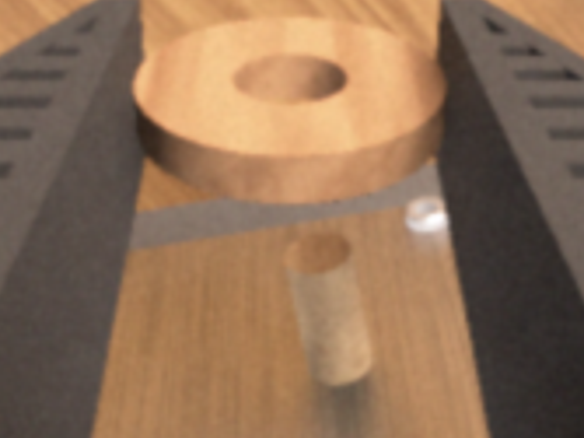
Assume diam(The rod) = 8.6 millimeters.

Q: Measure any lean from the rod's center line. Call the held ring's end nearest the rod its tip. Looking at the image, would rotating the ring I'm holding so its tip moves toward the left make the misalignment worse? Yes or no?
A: Yes
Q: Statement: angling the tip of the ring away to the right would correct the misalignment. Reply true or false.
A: true
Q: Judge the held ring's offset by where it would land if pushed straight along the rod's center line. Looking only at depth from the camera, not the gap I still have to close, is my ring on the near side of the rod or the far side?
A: It's on the near side.
